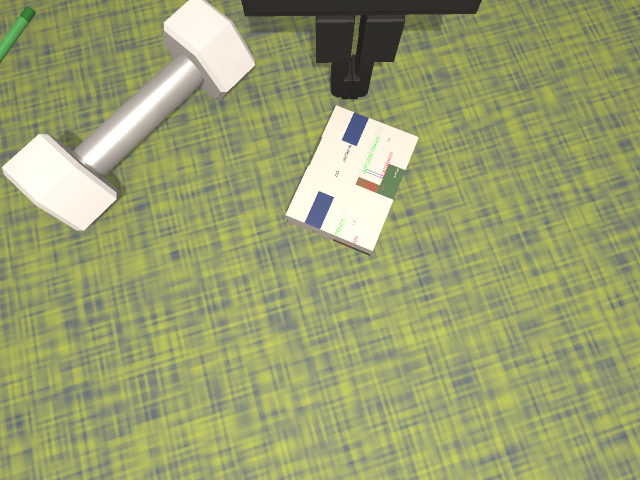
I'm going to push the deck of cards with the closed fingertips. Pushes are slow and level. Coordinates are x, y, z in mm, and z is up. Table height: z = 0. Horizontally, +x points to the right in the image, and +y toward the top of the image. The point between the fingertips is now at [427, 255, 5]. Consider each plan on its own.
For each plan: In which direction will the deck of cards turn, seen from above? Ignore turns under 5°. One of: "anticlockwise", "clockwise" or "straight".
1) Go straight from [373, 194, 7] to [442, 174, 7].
straight
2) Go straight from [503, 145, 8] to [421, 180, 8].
straight
